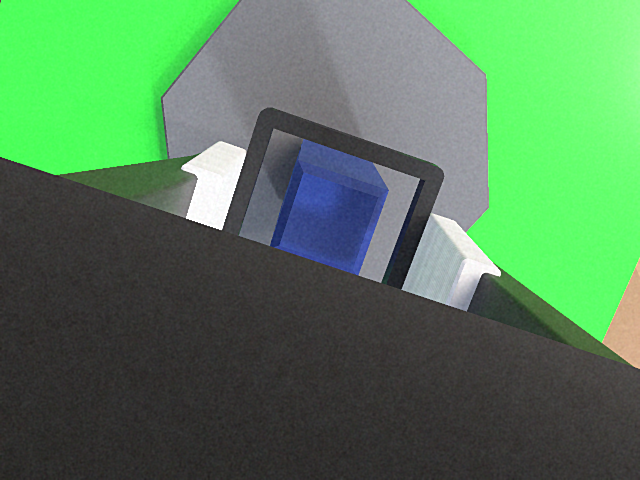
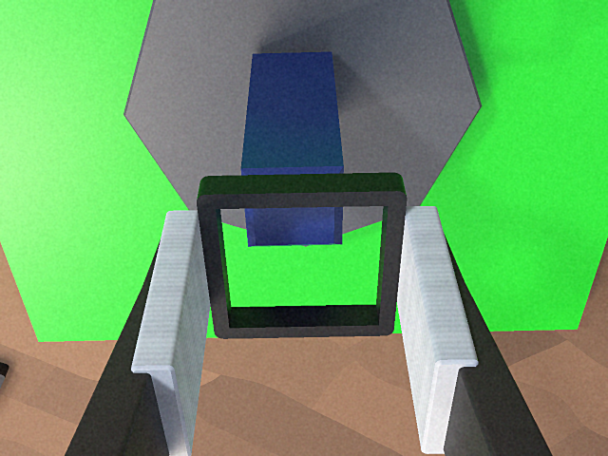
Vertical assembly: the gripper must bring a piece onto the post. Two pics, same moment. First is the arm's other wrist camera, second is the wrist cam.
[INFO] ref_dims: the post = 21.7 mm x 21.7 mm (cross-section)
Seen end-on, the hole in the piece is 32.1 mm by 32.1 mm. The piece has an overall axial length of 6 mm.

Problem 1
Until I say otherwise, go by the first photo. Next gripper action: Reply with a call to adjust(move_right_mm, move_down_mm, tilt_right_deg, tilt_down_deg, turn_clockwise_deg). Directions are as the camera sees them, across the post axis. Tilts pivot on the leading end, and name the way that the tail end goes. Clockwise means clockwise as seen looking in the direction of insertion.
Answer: adjust(1.3, 1.8, 0, 0, 0)
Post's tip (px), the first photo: (328, 221)
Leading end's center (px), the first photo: (323, 223)
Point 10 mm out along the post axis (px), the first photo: (329, 230)
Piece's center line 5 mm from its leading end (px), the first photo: (323, 228)
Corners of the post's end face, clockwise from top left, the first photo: (303, 172), (378, 197), (352, 269), (279, 245)
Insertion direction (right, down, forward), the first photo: [0.00, -0.22, 0.98]
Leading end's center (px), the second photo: (302, 250)
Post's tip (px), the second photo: (293, 213)
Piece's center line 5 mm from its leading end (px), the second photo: (302, 266)
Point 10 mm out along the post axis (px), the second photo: (293, 243)
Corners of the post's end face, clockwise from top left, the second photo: (250, 181), (334, 179), (334, 243), (255, 245)
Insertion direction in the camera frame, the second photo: [-0.01, -0.63, 0.78]
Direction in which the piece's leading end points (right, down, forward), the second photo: [-0.01, -0.63, 0.78]
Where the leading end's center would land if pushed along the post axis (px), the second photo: (302, 218)
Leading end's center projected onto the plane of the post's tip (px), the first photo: (322, 213)
